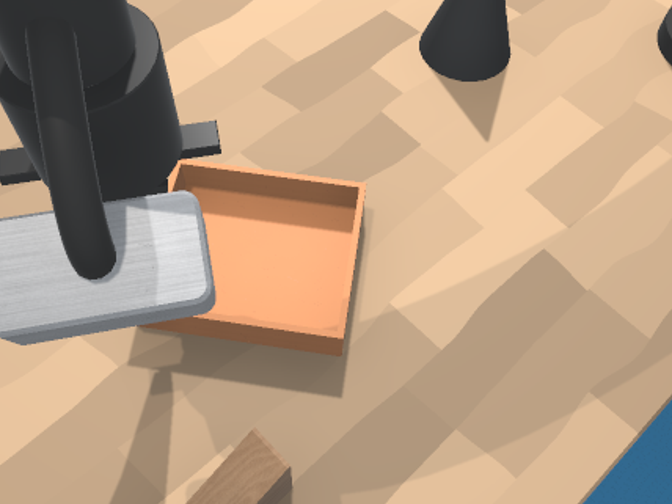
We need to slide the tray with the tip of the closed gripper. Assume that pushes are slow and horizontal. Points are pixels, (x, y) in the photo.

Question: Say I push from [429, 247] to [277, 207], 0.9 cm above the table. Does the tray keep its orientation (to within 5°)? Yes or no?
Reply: No

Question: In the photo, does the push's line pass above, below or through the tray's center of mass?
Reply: Above it

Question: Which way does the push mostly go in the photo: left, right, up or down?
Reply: left
